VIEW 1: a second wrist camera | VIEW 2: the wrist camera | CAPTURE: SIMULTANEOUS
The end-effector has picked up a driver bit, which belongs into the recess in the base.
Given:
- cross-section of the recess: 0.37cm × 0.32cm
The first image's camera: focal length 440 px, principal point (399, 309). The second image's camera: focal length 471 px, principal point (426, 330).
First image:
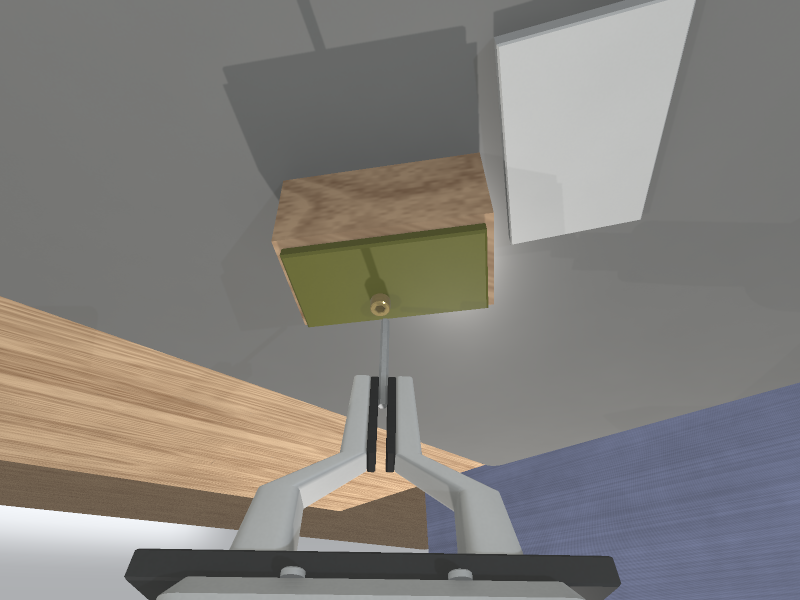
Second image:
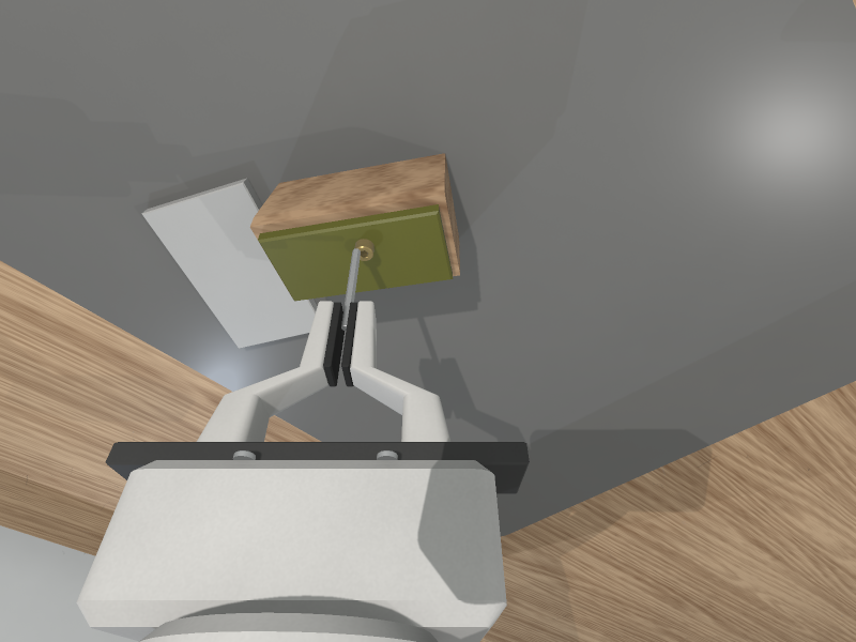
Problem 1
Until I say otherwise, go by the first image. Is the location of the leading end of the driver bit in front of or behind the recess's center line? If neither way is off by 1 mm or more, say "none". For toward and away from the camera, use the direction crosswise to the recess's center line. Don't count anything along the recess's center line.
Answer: Behind

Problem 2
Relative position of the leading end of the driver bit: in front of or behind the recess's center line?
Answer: Behind

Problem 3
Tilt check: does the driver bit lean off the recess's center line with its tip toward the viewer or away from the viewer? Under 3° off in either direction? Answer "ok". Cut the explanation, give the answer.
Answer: ok

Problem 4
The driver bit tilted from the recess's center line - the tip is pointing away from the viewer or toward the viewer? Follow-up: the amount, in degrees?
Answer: 0°

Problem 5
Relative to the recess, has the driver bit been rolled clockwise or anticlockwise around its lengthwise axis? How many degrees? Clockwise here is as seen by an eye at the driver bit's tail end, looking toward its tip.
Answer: Unclear from this view: somewhere between 27° clockwise and 10° anticlockwise. I'd look again from closer, or from another side.

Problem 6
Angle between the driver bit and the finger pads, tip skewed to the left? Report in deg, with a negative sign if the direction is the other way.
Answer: 0

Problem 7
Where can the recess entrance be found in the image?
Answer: (380, 309)

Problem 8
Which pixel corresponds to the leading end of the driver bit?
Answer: (385, 320)

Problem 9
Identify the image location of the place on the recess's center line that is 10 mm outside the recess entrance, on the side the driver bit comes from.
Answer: (379, 328)

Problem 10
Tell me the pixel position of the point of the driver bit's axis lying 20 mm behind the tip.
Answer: (384, 361)

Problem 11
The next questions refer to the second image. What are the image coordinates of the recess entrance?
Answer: (363, 254)

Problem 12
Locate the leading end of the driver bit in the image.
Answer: (356, 251)

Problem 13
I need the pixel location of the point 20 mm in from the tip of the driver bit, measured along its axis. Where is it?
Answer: (351, 289)

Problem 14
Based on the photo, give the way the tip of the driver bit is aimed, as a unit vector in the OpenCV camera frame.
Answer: [0.00, -0.77, 0.64]

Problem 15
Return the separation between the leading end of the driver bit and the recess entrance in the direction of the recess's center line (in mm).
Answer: 2.3 mm

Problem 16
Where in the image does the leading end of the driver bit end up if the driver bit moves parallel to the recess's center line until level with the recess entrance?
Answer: (357, 247)

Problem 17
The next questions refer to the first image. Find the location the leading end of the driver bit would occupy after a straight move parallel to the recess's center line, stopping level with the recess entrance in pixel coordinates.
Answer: (385, 316)

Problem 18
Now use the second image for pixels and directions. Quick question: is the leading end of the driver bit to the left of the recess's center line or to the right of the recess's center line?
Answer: Left

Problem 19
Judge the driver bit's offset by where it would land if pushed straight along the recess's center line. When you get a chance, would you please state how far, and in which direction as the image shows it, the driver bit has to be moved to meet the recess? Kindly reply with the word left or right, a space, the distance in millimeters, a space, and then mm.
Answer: right 2.8 mm
